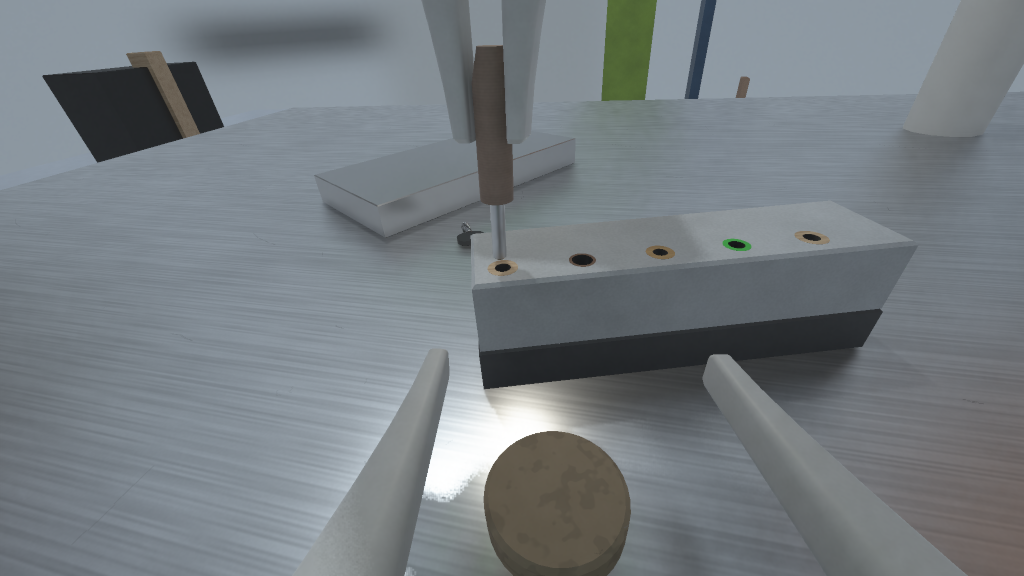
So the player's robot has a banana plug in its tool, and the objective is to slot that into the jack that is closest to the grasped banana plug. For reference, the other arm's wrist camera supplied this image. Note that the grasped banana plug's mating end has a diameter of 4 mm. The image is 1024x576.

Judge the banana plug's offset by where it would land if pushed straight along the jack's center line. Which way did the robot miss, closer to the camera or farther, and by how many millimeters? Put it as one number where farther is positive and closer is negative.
+3 mm
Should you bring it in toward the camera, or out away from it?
In toward the camera
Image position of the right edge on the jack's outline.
(510, 267)
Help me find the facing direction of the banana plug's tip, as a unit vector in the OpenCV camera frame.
[0.02, 0.82, 0.57]
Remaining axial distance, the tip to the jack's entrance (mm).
2 mm
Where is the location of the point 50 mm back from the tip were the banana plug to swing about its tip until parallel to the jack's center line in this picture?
(483, 60)
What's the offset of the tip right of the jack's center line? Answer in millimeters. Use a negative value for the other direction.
-1
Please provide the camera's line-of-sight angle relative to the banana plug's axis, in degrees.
60°
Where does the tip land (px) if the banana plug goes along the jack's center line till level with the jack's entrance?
(500, 262)
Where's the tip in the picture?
(499, 257)
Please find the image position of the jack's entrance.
(502, 267)
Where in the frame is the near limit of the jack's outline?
(503, 271)
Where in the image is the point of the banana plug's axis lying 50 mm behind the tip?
(490, 60)
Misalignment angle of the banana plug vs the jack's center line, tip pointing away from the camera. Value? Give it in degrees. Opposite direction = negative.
1
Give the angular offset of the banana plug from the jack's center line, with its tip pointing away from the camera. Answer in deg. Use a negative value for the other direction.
1
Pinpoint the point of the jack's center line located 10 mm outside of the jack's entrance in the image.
(500, 236)
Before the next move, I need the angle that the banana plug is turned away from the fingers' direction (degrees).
5°
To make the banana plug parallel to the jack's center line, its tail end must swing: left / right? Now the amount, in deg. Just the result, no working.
left, 2°
